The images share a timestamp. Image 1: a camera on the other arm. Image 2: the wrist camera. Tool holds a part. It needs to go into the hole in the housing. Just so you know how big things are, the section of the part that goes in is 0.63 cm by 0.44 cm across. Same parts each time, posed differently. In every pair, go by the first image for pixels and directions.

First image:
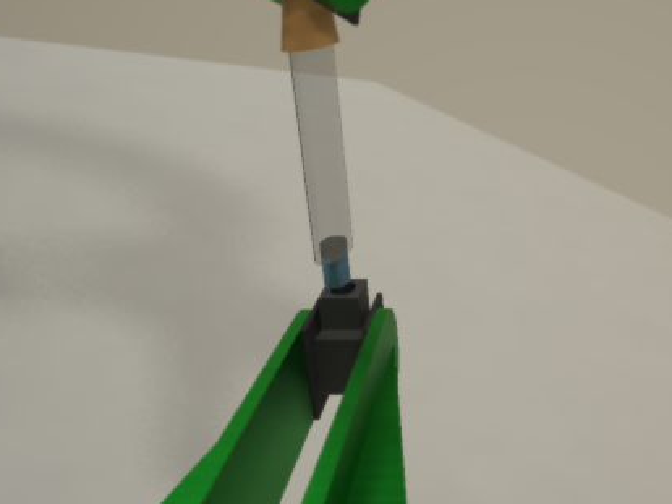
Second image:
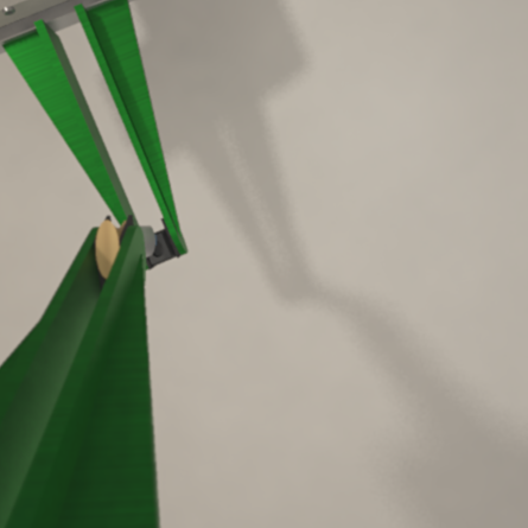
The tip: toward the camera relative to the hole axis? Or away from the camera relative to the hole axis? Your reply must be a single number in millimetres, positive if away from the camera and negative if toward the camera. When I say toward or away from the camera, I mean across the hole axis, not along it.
-4

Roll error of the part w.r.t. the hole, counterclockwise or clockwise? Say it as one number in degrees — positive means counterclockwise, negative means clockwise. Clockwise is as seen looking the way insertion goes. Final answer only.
-21.0

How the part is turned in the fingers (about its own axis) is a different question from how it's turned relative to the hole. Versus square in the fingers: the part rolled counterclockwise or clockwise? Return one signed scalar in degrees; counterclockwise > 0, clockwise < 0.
0.0

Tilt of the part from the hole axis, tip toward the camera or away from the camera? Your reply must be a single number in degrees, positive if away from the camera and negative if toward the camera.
1.7
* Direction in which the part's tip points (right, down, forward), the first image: [0.00, 0.90, 0.43]

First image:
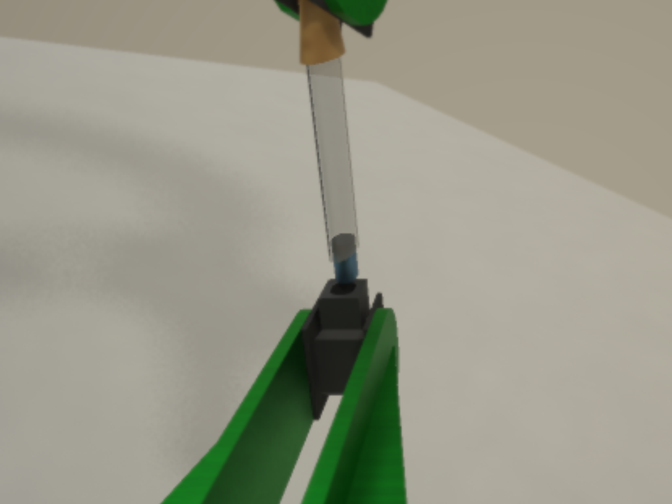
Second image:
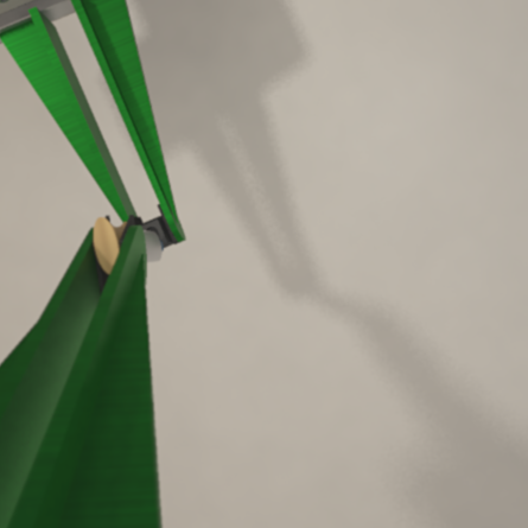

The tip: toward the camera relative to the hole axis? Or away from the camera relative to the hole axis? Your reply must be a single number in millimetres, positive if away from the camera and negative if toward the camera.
5

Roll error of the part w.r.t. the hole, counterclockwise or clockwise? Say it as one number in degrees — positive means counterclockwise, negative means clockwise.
-10.8

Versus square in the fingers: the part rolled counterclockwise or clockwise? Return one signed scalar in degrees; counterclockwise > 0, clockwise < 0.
10.9

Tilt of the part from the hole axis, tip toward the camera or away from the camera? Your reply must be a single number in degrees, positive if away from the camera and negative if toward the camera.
3.6
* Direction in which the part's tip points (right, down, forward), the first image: [-0.01, 0.89, 0.46]

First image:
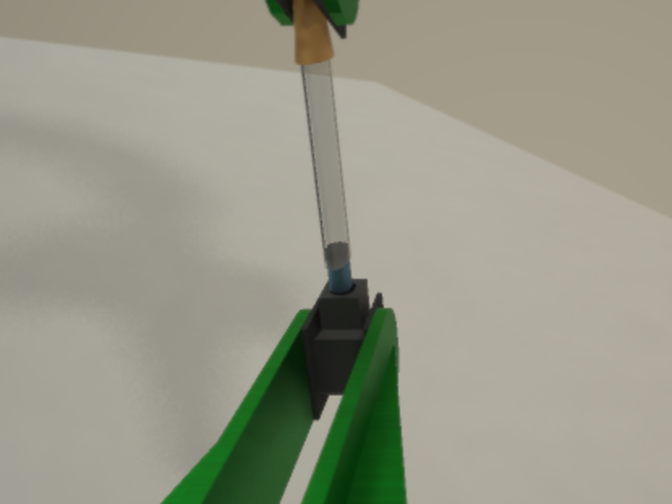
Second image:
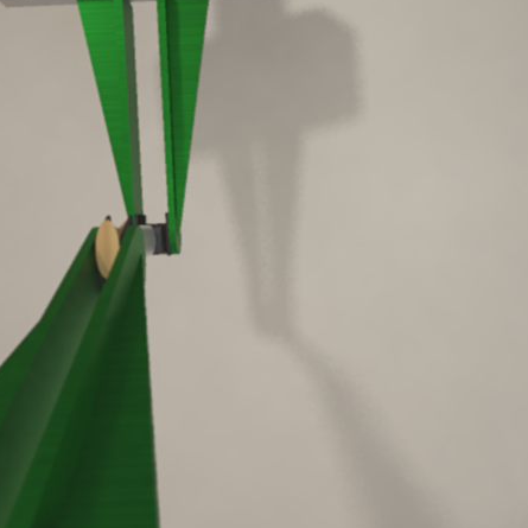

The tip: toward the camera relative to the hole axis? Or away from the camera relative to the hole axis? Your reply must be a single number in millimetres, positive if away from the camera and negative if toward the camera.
0

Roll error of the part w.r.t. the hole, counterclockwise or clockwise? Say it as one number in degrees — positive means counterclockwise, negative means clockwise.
-1.4

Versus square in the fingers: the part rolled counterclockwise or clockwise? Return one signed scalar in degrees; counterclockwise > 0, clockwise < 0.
0.0

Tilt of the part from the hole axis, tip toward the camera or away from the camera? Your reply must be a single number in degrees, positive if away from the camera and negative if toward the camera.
0.0
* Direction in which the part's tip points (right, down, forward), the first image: [0.01, 0.91, 0.41]

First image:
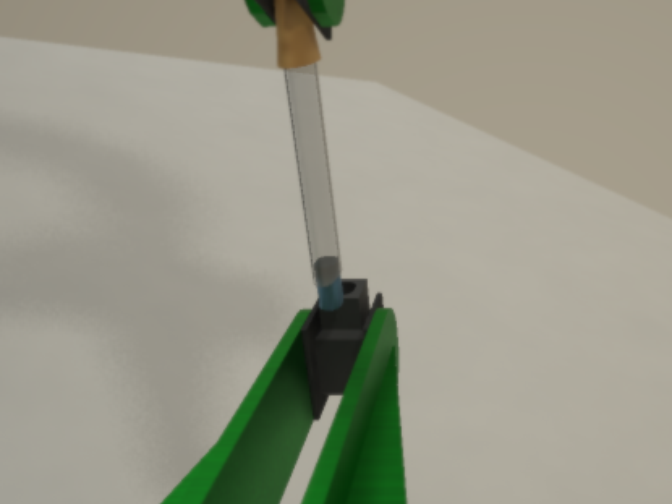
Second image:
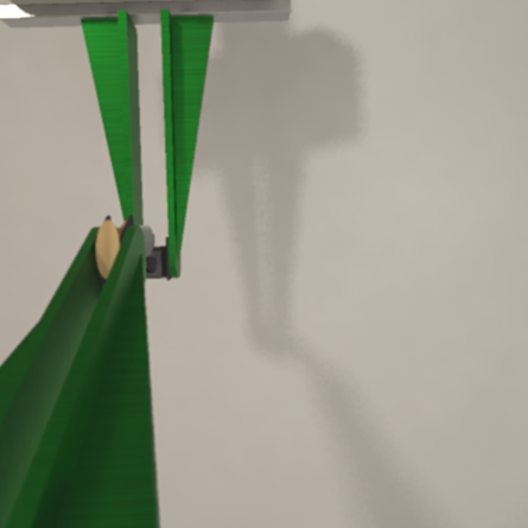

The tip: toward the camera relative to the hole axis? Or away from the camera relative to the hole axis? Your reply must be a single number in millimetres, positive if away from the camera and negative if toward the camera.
-10

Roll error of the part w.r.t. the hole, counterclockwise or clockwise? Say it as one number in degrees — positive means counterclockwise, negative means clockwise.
-2.1

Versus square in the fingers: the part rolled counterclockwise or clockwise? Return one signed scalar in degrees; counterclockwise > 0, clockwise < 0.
-1.7

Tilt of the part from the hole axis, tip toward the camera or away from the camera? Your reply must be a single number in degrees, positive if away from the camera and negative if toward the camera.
-0.2
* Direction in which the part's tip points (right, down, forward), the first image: [0.02, 0.91, 0.41]

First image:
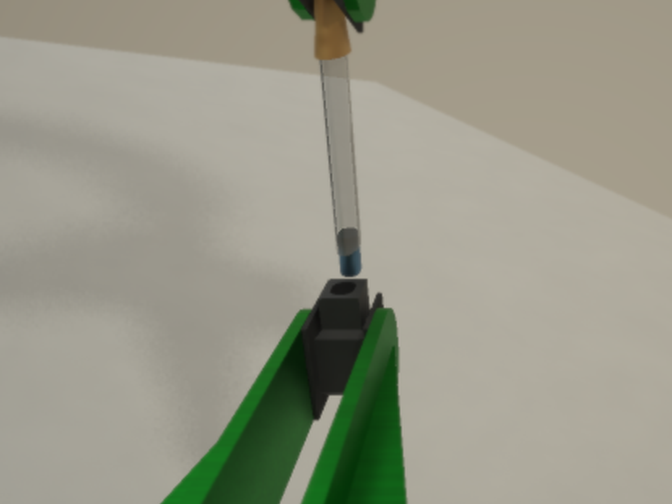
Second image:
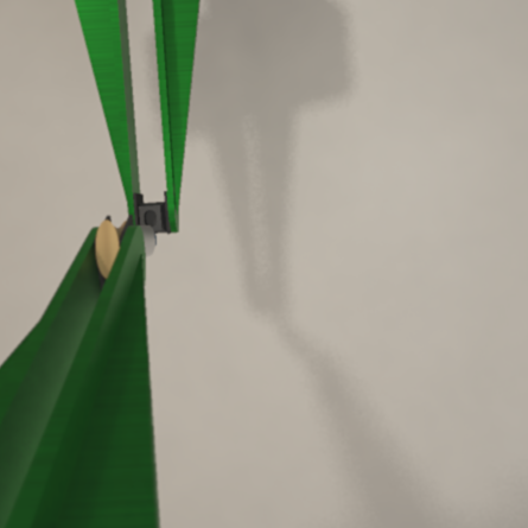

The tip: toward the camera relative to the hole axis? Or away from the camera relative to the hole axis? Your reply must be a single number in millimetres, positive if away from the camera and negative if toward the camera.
9

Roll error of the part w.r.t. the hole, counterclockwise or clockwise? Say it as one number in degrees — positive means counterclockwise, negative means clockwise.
-1.3

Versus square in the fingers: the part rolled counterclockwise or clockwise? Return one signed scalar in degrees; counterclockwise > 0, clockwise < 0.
1.2

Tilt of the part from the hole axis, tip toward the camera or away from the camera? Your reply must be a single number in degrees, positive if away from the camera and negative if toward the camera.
2.1
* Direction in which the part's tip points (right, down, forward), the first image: [-0.02, 0.90, 0.43]

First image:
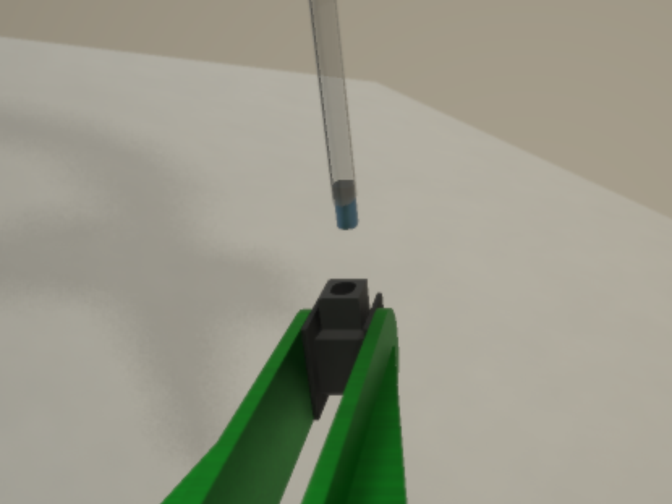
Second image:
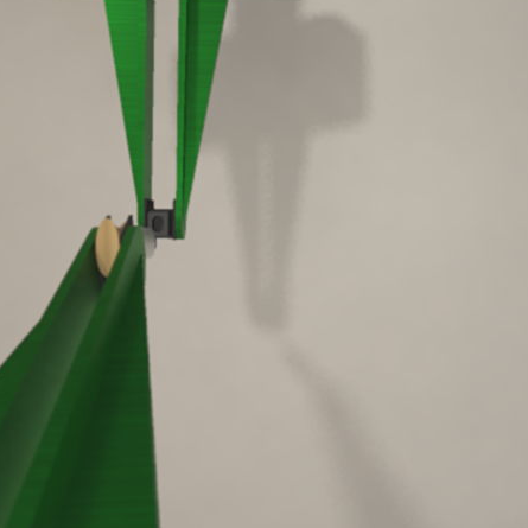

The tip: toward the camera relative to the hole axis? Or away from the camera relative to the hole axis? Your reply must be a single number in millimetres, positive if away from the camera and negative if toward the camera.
8

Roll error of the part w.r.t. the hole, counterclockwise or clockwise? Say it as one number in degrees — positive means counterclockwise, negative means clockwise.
2.5

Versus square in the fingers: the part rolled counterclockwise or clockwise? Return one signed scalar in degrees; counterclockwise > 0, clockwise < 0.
0.0

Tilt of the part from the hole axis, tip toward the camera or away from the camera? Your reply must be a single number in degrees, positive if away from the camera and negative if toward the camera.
1.2
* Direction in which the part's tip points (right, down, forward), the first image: [0.01, 0.90, 0.43]
